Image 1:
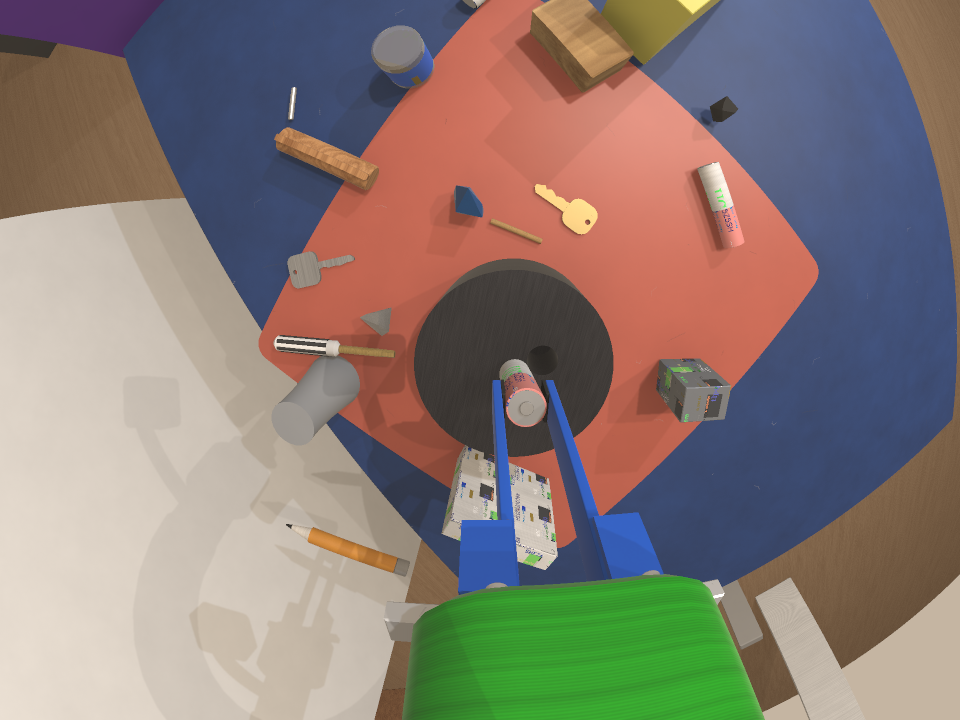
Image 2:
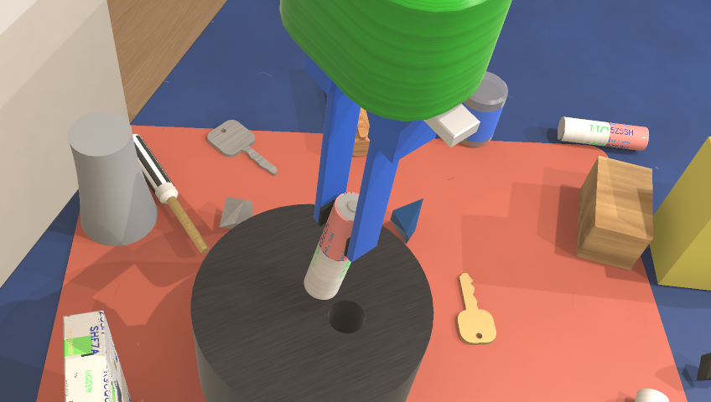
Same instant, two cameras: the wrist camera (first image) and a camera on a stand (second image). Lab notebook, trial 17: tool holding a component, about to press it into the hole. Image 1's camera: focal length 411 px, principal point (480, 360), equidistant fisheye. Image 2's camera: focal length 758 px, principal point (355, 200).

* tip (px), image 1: (514, 374)
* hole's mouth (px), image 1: (542, 360)
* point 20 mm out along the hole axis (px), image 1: (545, 372)
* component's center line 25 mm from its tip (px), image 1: (518, 384)
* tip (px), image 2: (321, 284)
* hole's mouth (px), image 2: (346, 316)
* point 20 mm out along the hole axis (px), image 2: (350, 297)
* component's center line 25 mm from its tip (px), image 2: (332, 257)
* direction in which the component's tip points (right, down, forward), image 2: [-0.26, 0.62, 0.74]
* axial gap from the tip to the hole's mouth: 12.5 mm
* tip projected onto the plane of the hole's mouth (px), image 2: (319, 297)
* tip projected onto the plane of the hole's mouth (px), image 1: (514, 366)
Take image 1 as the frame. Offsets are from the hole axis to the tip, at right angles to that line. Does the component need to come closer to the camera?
Yes.
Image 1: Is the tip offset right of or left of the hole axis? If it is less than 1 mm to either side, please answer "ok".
left
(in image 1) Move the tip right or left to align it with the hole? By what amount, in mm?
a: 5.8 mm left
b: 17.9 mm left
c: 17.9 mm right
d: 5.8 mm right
c
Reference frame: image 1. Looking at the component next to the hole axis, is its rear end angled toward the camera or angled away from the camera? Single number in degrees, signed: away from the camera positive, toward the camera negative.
-8
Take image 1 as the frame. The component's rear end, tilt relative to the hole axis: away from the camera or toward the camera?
toward
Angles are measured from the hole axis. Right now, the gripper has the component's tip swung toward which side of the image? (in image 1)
Left
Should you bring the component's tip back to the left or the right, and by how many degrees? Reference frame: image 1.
The right, 5°
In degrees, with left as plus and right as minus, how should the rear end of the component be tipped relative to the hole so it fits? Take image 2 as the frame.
+9°
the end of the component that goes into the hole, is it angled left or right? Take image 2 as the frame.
left
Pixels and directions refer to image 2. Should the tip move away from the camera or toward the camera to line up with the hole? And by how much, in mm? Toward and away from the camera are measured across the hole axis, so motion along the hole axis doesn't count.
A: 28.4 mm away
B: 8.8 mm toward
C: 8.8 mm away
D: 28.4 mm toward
B
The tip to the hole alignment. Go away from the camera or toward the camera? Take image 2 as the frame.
toward
